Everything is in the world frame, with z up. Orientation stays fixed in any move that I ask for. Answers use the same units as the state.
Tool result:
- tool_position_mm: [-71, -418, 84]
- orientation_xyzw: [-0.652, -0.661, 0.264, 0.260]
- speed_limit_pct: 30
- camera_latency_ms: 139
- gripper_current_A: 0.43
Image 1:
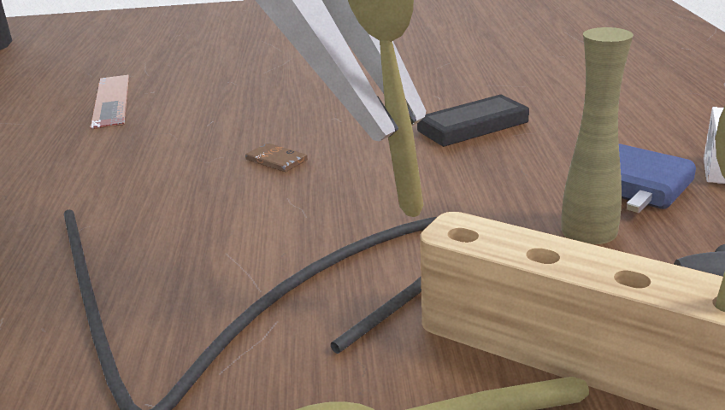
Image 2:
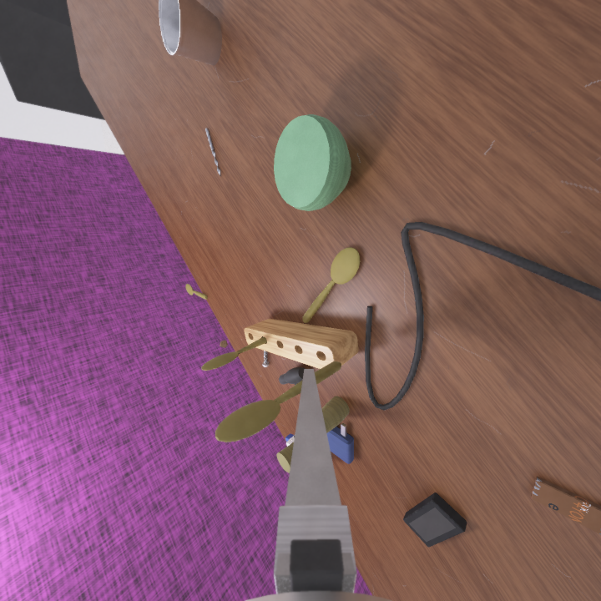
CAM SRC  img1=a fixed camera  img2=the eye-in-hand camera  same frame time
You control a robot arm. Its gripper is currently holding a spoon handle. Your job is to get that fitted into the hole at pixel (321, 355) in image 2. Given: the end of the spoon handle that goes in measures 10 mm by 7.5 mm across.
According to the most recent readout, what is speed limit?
30%
